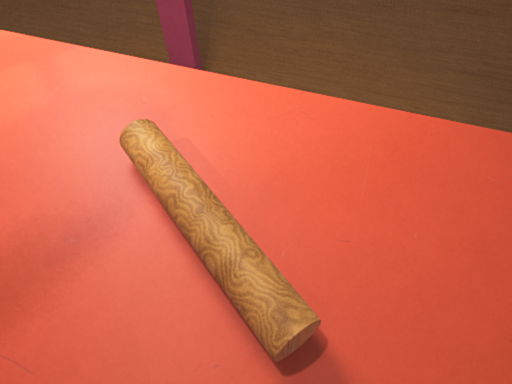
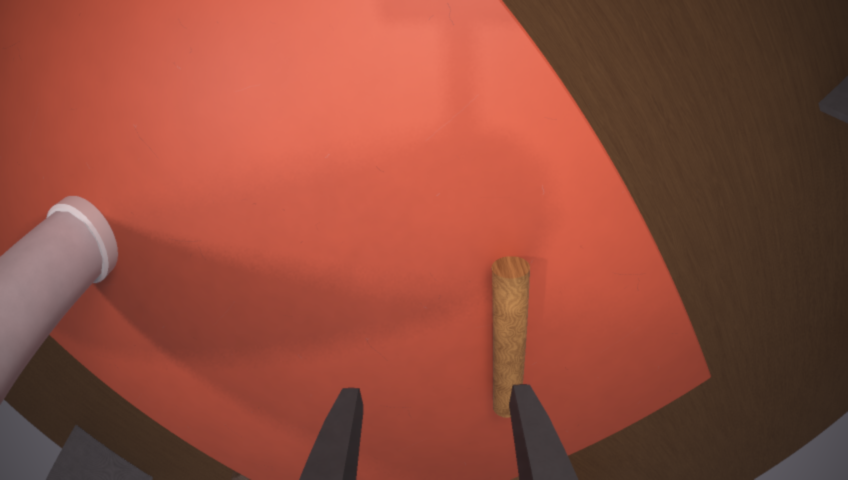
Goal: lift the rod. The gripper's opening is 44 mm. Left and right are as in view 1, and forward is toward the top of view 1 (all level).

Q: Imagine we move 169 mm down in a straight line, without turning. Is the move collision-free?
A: Yes
